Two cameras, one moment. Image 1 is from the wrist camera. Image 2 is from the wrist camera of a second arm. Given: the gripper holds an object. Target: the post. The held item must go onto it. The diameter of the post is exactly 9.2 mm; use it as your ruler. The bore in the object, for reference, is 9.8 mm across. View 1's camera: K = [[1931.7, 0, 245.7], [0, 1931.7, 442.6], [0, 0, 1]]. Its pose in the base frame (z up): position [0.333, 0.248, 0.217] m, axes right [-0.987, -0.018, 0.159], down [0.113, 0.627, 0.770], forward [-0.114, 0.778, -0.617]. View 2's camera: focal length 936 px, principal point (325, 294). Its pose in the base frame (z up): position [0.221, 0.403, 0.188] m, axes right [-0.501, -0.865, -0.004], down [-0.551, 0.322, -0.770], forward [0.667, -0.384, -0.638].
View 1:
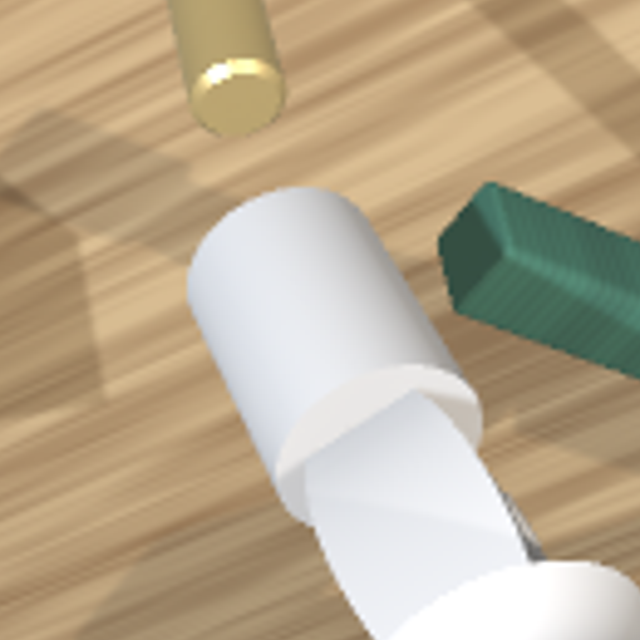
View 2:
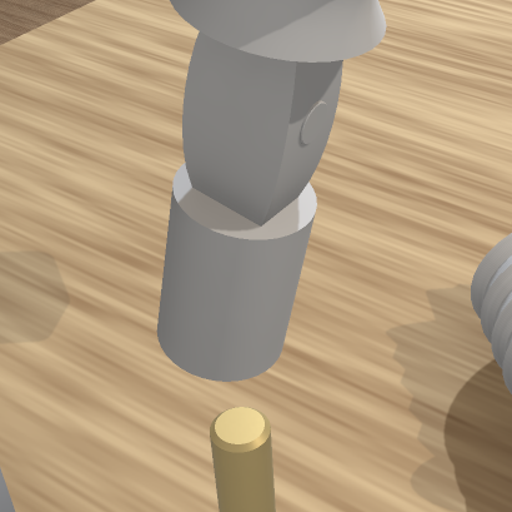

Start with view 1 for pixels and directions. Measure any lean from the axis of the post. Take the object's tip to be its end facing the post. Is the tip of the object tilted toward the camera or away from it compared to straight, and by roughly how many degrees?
Away from the camera, 7°

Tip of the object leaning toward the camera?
No

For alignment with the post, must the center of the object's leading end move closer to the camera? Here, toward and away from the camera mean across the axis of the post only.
Yes
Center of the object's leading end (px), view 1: (280, 268)
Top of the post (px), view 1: (239, 105)
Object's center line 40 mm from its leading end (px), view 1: (457, 593)
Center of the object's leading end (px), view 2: (220, 335)
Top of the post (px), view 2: (239, 425)
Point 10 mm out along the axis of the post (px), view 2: (235, 377)
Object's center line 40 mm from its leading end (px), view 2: (266, 75)
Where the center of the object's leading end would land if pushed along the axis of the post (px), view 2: (230, 432)
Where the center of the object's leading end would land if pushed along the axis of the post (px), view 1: (245, 119)

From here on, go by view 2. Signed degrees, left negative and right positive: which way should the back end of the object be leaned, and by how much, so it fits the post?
-11°
